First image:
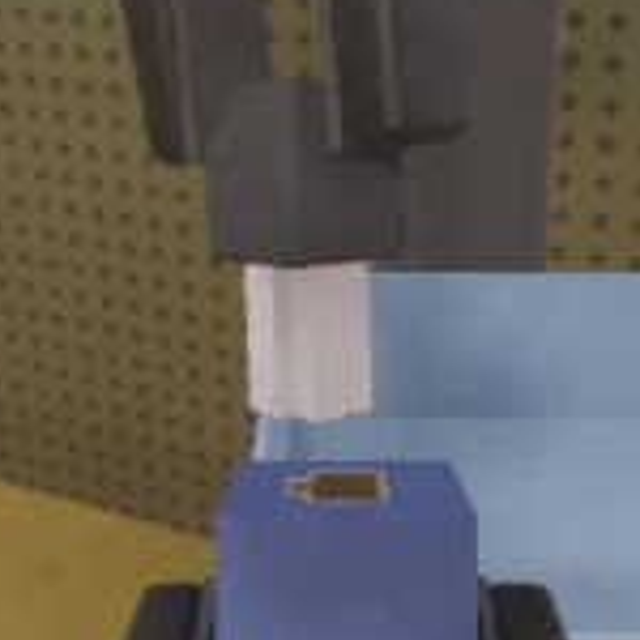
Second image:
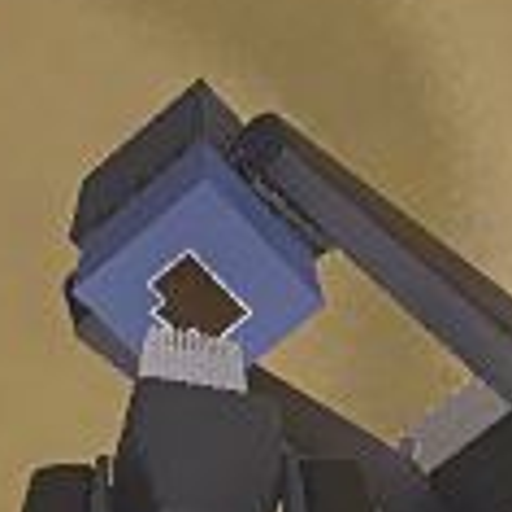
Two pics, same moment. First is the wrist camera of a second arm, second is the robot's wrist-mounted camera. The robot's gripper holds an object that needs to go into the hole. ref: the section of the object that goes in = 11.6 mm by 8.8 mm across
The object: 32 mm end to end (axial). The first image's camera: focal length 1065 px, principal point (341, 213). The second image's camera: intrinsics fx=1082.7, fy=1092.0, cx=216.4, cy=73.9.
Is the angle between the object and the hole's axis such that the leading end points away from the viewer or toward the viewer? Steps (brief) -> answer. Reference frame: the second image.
If it were straight, the object would be seen about 30° from end-on
It's seen about 35° from end-on
Its rear end leans 35 - 30 = 5° away from the viewer, so its leading end points toward the viewer
Answer: toward
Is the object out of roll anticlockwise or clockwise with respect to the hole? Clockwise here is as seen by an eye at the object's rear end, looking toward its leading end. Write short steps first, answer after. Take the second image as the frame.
Across its leading end, its midline runs from (143, 346) to (232, 362)
Matched to the hole, that would run from (157, 326) to (218, 382)
So it's rolled about 35° anticlockwise
Answer: anticlockwise
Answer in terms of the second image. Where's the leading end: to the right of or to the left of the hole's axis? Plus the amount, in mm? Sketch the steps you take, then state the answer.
Leading end at (188, 354), hole at (199, 298)
Gap along the axis ≈ 8.2 mm
Pushed straight in, it lands at (187, 323)
Its miss has a component of 12.2 px to the left
Scale that way ≈ 7.5 px/mm
Offset = 12.2 / 7.5 = 1.6 mm
Answer: 1.6 mm left
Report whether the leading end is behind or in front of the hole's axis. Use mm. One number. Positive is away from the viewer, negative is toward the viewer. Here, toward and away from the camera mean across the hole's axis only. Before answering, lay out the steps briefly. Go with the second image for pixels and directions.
The second image: leading end at (188, 354), hole at (199, 298)
The first image: leading end at (311, 406), hole at (346, 485)
Let g be the gap along the axis, d the offset away from the second image's camera, and s the offset to the right in the second image
s ≈ -1.6 mm
In the second image it looks 6.8 mm out along the axis: 0.46 g + 0.89 d + 0.01 s = 6.8
In the first image it looks 7.6 mm out along the axis: 0.98 g - 0.17 d - 0.14 s = 7.6
Solving: g = 8.1 mm, d = 3.5 mm
Answer: +3.5
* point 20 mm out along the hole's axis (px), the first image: (346, 287)
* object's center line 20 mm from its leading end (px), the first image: (303, 207)
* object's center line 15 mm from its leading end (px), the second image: (194, 433)
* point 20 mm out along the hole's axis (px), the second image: (202, 380)
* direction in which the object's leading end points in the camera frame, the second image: [-0.07, -0.35, 0.93]
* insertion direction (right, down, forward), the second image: [-0.03, -0.27, 0.96]
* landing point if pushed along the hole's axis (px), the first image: (311, 489)
